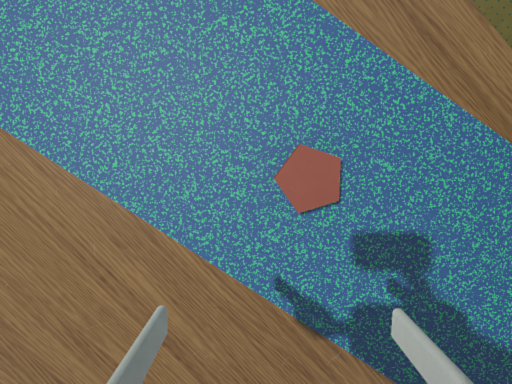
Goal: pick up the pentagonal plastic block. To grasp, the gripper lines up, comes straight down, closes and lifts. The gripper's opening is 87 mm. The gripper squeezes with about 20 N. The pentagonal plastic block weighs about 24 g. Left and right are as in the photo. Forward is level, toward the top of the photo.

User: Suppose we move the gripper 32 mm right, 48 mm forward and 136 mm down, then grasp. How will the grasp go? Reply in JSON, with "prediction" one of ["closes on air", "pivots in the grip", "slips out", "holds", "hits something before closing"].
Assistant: {"prediction": "holds"}

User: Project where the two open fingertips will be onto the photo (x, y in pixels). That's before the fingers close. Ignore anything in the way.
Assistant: (252, 177) and (359, 178)

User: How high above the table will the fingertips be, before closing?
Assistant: 7 mm

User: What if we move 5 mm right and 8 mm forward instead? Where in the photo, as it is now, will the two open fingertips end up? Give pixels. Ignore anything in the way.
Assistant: (181, 300) and (405, 303)

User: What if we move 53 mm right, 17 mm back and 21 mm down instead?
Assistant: (295, 332) and (482, 334)

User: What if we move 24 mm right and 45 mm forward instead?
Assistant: (229, 205) and (460, 208)
